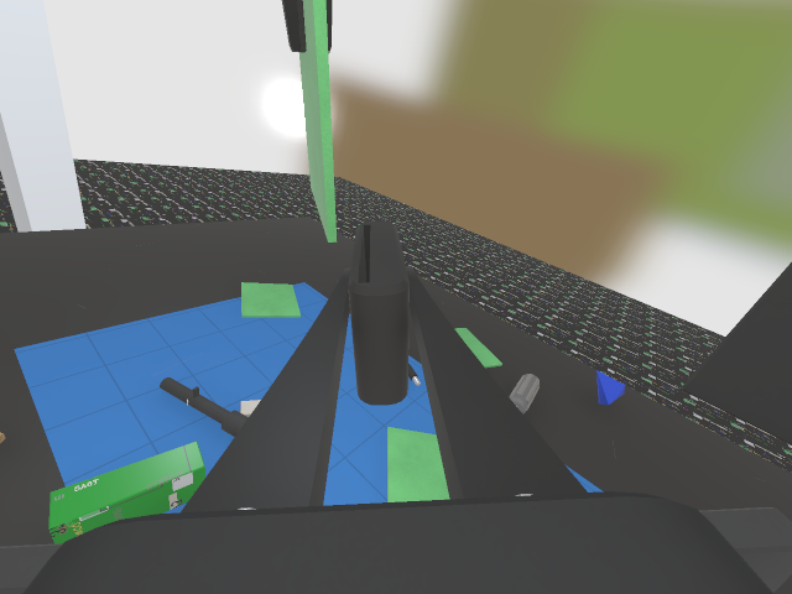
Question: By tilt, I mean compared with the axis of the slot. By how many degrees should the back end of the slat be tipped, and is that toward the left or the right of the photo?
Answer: 2.9°, toward the left.

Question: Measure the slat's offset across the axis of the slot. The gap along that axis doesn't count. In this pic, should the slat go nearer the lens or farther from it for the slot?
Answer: Nearer

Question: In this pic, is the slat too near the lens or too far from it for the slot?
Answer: Too far

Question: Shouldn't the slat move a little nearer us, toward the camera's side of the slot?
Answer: Yes

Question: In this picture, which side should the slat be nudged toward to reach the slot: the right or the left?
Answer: It should be nudged toward the right.

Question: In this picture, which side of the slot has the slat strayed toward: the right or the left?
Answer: It has strayed toward the left.

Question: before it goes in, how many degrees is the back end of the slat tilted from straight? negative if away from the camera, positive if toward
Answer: +6.9°

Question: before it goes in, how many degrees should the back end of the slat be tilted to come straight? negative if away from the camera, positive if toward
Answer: -6.9°

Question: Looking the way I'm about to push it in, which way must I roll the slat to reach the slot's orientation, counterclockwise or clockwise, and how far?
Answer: Clockwise, 13.8°.

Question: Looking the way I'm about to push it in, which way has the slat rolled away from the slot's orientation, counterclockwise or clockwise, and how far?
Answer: Counterclockwise, 13.8°.
